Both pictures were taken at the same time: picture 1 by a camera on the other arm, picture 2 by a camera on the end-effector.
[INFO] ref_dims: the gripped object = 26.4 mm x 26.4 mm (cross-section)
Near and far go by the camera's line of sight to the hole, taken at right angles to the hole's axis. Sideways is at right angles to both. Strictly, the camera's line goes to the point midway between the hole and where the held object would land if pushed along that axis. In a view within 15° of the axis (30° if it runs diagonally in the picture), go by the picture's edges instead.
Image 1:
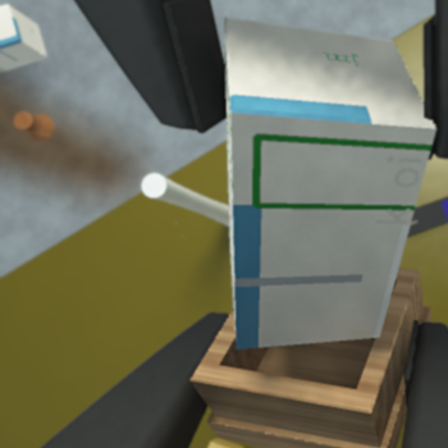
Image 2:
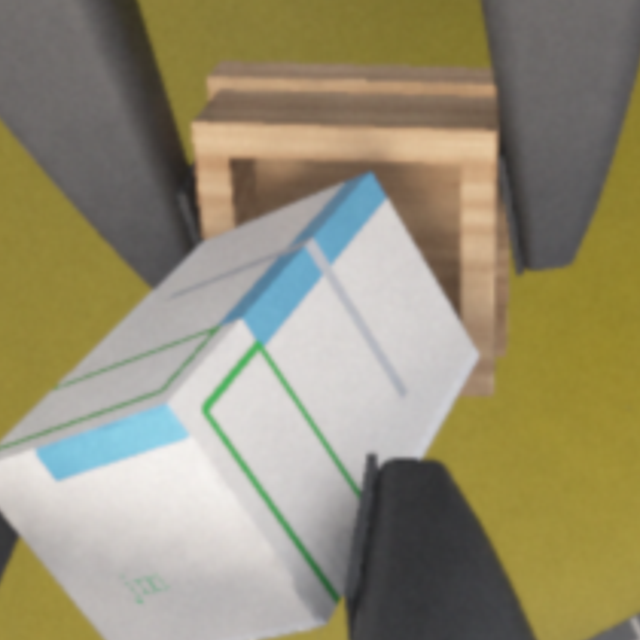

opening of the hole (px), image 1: [313, 319]
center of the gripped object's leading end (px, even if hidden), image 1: [303, 292]
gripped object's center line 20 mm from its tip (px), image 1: [310, 218]
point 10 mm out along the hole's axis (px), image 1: [303, 289]
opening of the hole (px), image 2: [349, 267]
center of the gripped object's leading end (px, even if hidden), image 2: [341, 296]
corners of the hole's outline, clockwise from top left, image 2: [228, 156], [462, 163], [461, 370], [245, 364]
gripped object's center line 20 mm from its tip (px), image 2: [272, 385]
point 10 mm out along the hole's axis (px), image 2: [338, 300]
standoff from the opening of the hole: 9.2 mm
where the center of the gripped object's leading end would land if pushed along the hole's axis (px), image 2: [351, 267]
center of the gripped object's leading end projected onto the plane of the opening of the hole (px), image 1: [312, 320]

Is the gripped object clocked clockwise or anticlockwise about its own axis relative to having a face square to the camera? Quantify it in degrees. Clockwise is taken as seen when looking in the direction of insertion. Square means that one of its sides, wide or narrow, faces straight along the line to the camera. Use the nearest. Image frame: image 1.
anticlockwise, 11.0°

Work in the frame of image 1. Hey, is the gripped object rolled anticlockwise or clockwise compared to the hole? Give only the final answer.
anticlockwise

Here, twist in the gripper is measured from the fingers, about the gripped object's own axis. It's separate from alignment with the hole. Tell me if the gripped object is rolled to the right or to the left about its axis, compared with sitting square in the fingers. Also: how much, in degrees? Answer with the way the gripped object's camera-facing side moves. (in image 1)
right, 29.9°

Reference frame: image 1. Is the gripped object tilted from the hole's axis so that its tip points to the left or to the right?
left

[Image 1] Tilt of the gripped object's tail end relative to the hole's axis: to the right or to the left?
right

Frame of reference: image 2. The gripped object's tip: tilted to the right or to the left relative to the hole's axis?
right

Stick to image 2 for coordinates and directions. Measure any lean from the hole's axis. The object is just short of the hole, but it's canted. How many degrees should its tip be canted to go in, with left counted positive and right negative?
+12.0°
